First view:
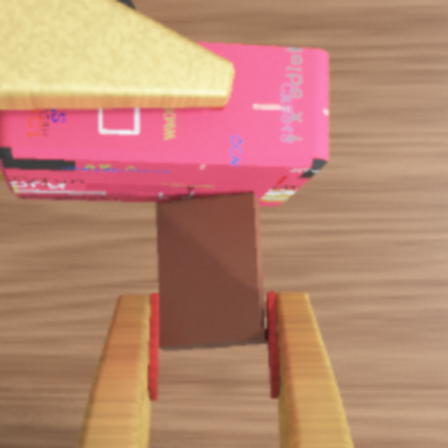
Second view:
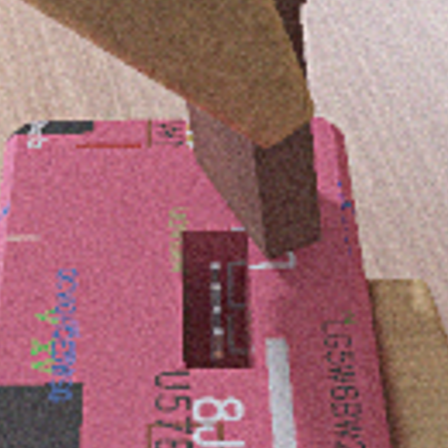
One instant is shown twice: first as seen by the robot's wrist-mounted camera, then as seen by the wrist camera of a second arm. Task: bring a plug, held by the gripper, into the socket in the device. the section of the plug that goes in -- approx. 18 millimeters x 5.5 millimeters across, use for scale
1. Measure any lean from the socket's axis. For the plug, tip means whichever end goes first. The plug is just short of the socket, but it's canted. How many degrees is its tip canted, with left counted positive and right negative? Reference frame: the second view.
-7°

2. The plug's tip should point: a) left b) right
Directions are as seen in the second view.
a

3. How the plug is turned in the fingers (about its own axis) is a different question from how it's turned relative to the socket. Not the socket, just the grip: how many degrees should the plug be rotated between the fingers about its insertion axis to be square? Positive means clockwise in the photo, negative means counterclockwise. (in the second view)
12°

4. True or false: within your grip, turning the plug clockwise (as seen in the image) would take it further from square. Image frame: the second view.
False

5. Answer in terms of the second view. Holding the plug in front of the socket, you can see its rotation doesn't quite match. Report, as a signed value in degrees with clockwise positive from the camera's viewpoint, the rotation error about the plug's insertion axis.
-20 degrees

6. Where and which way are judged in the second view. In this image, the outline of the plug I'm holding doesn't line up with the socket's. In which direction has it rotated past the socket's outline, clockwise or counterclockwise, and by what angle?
Counterclockwise, 20°.

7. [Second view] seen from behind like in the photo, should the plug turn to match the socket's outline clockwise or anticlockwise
clockwise

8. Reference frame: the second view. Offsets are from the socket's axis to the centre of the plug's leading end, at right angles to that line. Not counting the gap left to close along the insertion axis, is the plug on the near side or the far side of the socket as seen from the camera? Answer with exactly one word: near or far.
far

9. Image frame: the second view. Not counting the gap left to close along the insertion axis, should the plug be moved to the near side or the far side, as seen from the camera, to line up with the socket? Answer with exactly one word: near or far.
near

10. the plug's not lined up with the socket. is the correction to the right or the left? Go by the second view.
to the left
